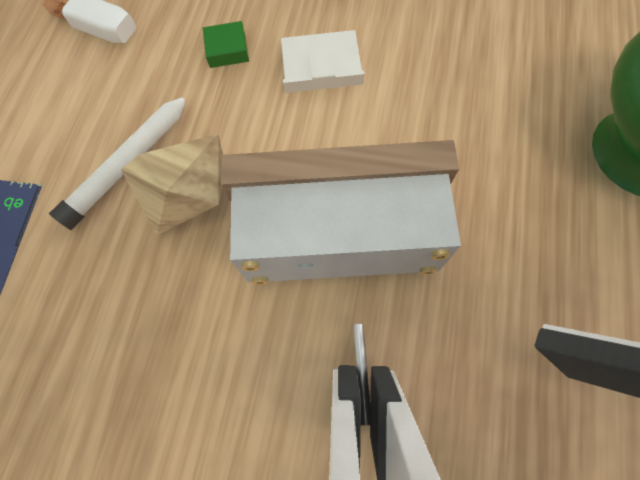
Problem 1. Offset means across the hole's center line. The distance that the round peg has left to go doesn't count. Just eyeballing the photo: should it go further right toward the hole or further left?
It should go further left.
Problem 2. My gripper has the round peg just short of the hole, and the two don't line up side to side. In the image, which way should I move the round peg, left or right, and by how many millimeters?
Left, 17.2 mm
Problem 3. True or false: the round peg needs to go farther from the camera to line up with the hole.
False
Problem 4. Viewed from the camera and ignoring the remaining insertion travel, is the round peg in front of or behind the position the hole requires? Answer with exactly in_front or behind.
behind
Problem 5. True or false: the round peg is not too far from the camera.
False
